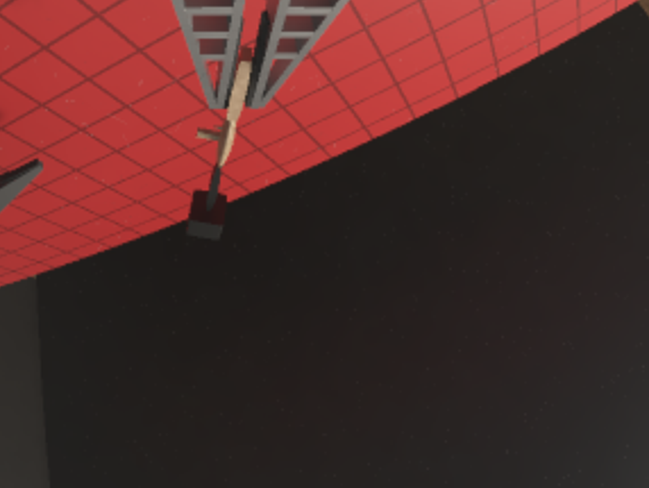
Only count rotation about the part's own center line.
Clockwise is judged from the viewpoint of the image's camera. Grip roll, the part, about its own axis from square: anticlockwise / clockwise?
clockwise
